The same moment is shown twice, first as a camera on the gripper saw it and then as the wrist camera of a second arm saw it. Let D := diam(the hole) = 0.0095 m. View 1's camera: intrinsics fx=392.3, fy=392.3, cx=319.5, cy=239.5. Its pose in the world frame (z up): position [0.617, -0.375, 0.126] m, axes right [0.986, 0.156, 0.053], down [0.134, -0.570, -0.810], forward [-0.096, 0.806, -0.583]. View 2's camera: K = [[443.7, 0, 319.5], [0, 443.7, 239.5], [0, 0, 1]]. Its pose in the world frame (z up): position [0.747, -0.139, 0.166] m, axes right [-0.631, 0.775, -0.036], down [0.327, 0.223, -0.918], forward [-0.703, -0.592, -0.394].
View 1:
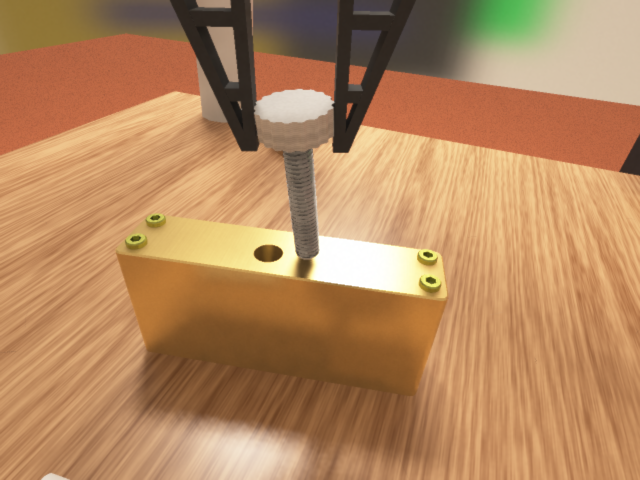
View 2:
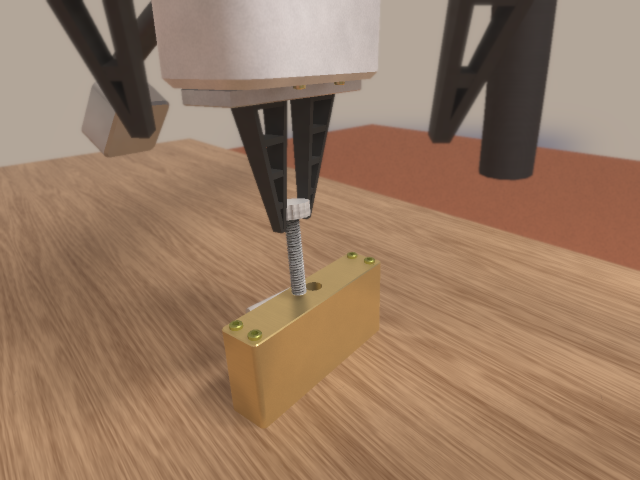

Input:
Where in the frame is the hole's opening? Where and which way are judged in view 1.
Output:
(268, 253)

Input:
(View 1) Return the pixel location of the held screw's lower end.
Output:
(307, 251)

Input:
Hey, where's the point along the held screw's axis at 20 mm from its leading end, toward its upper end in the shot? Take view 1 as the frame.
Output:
(302, 200)

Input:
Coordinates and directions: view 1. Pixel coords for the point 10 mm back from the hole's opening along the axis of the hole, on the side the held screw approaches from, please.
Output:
(267, 227)

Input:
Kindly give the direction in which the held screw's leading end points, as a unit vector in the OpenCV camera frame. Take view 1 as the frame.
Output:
[0.05, 0.74, 0.67]

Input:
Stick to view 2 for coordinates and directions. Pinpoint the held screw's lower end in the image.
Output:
(299, 293)

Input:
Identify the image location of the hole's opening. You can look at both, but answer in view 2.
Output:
(313, 286)

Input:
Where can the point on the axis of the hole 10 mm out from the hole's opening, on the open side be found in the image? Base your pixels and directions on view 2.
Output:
(312, 269)

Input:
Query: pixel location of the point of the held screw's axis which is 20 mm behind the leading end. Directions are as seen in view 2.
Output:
(295, 256)

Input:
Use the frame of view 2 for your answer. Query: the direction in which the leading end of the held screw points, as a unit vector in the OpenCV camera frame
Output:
[0.08, 0.96, 0.26]

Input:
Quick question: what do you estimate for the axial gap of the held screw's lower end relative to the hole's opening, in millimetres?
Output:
2.1 mm

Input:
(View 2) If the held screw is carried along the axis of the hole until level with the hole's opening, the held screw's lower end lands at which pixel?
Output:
(299, 296)

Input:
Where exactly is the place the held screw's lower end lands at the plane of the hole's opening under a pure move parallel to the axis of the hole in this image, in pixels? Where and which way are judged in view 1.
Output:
(307, 256)

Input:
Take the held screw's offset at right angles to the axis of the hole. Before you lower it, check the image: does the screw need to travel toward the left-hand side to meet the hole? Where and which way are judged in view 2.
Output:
No

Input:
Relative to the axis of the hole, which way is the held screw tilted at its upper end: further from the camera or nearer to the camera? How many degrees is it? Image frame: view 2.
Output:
Further, 8°

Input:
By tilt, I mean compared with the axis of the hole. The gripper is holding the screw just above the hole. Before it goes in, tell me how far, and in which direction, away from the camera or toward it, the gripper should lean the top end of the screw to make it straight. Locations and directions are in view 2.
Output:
8 degrees, toward the camera

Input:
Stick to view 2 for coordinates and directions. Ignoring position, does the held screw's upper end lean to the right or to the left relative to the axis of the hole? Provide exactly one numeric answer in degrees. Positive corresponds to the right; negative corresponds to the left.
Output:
-2

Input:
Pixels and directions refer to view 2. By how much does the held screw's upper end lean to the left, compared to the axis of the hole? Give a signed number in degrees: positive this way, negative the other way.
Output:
2

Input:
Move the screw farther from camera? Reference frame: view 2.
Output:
Yes

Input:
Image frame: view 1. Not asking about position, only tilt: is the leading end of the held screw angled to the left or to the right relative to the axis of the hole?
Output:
Right
